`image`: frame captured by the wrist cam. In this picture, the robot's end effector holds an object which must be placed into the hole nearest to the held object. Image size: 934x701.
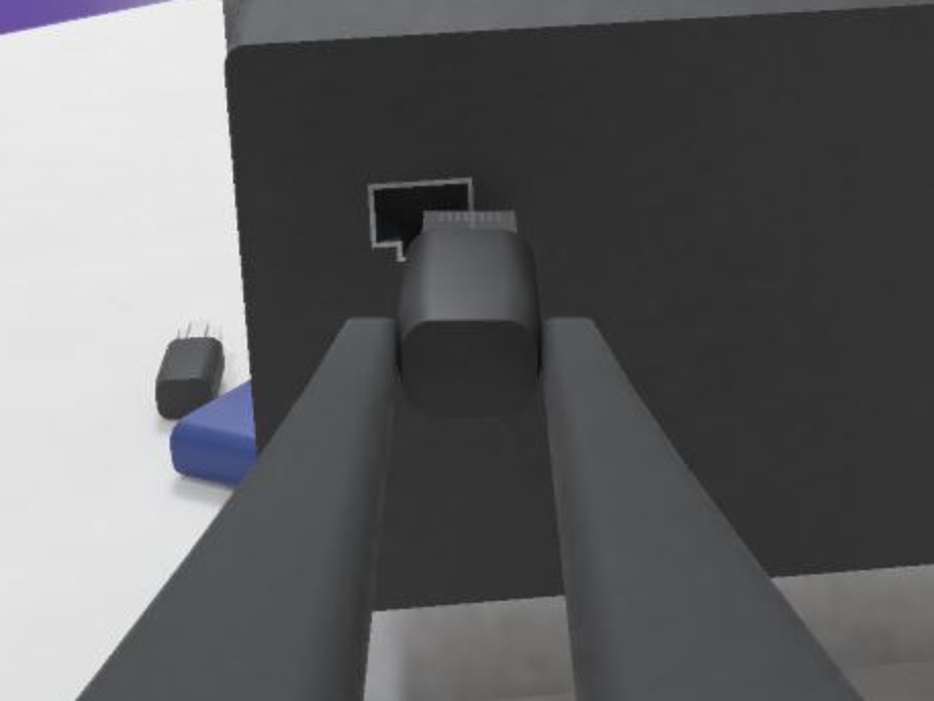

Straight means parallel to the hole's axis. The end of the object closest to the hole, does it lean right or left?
It leans right.

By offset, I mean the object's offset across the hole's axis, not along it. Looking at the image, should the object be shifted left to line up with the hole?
Yes

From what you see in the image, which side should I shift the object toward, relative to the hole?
The left

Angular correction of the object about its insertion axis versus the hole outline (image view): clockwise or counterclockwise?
counterclockwise

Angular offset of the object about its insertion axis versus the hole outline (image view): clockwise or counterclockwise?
clockwise

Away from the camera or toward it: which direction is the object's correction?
Toward the camera.

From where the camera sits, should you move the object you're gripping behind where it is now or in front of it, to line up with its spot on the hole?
In front
